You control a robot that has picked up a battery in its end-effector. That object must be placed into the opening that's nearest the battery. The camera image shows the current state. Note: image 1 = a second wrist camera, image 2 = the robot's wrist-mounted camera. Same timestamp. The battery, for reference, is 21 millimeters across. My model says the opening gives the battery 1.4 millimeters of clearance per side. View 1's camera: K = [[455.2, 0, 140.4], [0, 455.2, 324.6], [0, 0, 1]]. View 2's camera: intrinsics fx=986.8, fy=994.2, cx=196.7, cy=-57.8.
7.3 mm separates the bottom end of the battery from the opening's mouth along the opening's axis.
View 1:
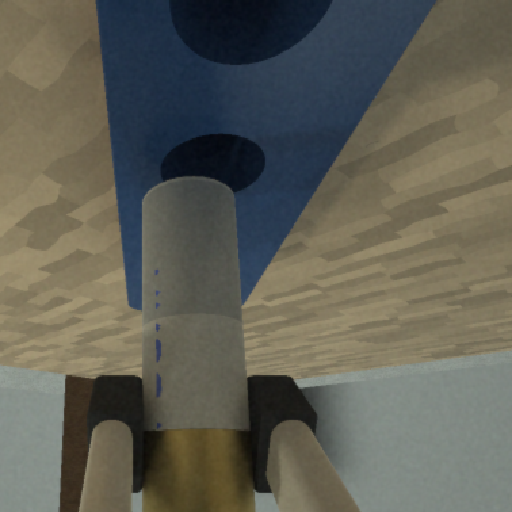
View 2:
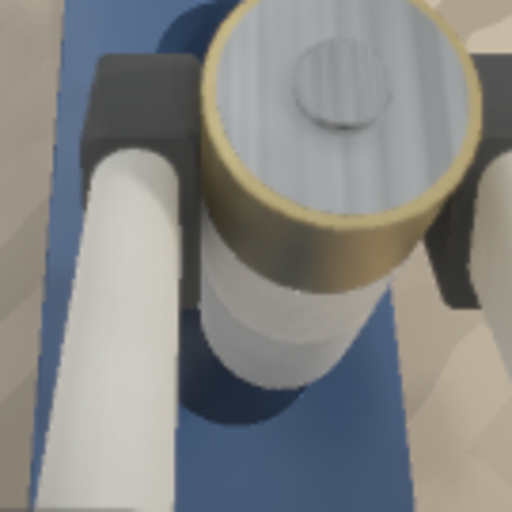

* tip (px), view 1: [188, 202]
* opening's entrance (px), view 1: [212, 169]
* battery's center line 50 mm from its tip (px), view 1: [195, 425]
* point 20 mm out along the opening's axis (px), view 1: [216, 248]
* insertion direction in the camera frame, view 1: [0.00, -0.96, 0.29]
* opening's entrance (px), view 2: [234, 331]
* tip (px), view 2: [277, 304]
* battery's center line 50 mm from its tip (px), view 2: [314, 178]
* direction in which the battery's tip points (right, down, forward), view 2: [0.00, 0.54, 0.84]
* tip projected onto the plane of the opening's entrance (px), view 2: [273, 316]
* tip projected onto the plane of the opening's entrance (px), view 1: [187, 174]
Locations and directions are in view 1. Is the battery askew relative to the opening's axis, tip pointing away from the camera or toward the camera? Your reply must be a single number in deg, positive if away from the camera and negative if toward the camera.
0.0
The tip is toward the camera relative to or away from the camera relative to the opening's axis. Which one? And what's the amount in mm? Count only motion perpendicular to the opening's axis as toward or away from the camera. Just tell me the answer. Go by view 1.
away, 1 mm
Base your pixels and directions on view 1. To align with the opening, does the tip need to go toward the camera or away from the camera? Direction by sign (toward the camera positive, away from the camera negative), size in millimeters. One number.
+1
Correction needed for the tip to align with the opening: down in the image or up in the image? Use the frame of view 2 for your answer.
down
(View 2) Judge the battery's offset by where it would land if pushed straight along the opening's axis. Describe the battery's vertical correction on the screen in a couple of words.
Move it down
